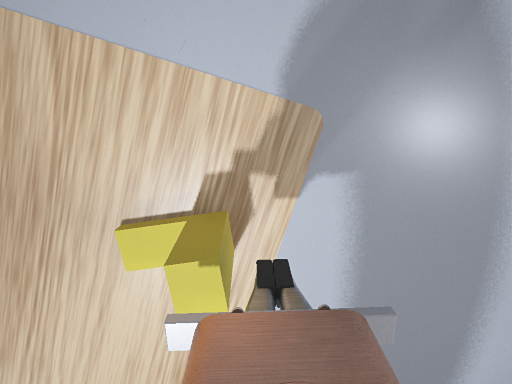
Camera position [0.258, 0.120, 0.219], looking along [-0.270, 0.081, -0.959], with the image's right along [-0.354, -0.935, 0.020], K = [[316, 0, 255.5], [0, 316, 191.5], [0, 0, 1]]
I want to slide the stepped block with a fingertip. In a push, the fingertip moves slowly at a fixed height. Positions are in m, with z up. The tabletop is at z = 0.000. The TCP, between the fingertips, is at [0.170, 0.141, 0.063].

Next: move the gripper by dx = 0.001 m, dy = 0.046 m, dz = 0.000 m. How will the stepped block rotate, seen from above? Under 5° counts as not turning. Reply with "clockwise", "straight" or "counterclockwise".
clockwise
